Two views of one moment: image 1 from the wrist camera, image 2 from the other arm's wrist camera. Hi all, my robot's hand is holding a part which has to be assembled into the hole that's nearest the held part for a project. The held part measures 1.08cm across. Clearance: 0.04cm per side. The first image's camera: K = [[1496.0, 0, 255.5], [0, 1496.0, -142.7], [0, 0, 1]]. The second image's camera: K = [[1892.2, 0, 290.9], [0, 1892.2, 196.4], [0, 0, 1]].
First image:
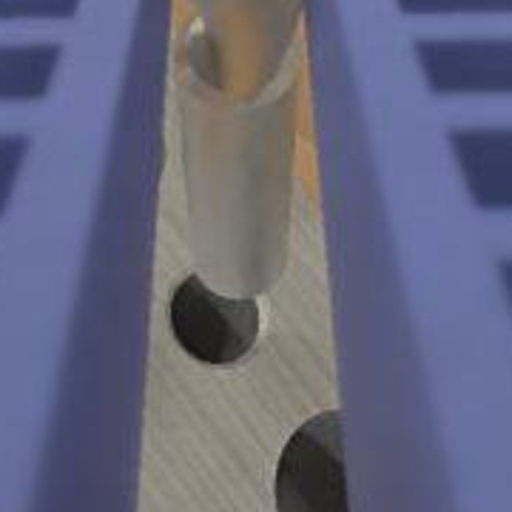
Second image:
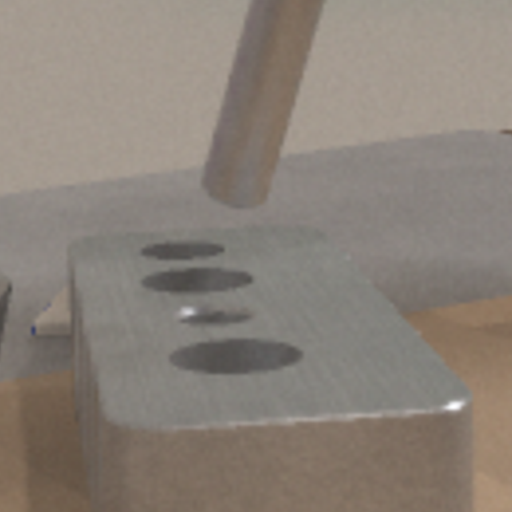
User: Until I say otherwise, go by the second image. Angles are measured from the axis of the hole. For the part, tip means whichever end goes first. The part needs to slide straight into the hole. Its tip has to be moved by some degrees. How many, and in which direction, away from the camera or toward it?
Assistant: 11.9 degrees, toward the camera.
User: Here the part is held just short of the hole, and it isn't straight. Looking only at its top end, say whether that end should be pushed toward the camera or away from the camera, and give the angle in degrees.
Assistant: Away from the camera, 11.9°
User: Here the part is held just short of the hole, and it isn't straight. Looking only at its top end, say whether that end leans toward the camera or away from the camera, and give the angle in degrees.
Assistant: Toward the camera, 11.9°
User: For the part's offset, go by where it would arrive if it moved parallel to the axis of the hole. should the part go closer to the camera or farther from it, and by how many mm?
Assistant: farther from the camera, 2.6 mm
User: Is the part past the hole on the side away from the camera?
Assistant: No
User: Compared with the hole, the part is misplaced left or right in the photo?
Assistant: Right
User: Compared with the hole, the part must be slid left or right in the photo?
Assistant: Left
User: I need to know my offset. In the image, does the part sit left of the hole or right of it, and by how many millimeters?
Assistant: Right of it, 3.2 mm
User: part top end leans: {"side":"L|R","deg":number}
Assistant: {"side":"R","deg":16.1}
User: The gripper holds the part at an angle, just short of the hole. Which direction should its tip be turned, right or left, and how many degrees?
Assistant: Right, 16.1 degrees
